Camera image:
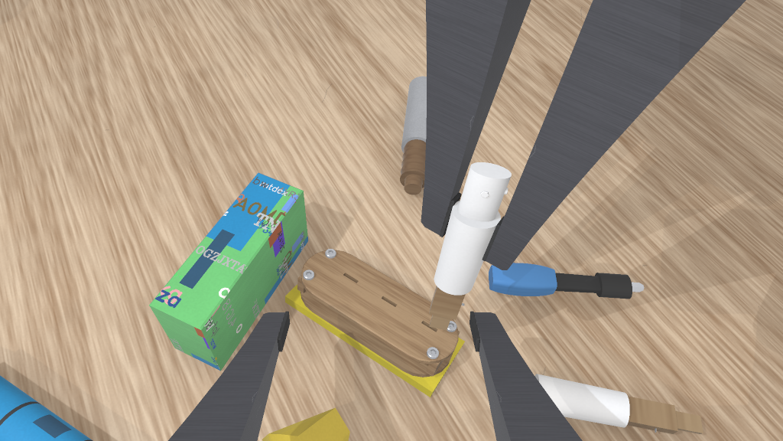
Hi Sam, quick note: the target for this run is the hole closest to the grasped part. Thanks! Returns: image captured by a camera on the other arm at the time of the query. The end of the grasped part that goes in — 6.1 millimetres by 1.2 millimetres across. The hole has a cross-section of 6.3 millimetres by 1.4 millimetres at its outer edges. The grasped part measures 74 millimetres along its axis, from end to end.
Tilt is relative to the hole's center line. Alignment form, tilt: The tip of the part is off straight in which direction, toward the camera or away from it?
The tip is off straight by 2.6° away from the camera.
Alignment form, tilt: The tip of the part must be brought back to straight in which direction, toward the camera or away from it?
The tip must be brought back 2.6° toward the camera.
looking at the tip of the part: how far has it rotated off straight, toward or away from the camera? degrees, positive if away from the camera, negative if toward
+2.6°
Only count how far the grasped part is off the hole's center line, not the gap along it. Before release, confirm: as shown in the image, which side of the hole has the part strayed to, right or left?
Right
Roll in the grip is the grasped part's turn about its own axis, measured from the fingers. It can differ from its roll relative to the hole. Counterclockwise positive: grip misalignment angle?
+21.9°
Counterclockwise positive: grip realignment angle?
-21.9°
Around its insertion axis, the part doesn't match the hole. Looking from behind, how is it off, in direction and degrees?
Counter-clockwise by 21.9°
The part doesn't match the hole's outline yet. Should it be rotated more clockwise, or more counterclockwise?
It should be rotated more clockwise.
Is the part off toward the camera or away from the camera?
toward the camera
